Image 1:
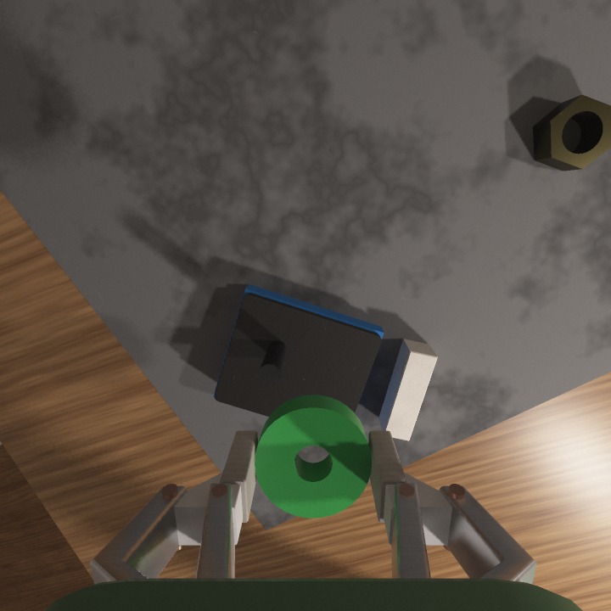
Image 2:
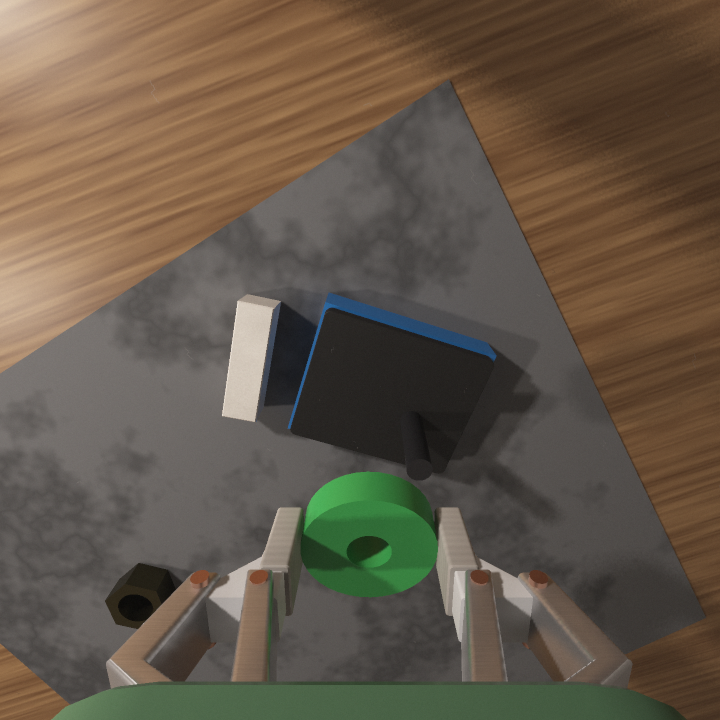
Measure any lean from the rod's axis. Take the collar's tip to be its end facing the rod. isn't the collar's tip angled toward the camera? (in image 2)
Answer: yes
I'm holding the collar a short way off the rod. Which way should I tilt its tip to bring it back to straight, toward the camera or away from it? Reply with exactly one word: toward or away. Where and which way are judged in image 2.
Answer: away
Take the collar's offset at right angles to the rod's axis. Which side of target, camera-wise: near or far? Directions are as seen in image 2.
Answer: Near.
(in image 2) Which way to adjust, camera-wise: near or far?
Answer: Far.
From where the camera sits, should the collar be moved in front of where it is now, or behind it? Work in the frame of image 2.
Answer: behind
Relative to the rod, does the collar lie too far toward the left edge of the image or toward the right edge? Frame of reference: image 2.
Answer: It lies too far toward the left edge.
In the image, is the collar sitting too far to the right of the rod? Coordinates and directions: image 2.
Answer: No
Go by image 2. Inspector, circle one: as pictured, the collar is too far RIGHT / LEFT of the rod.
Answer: Left
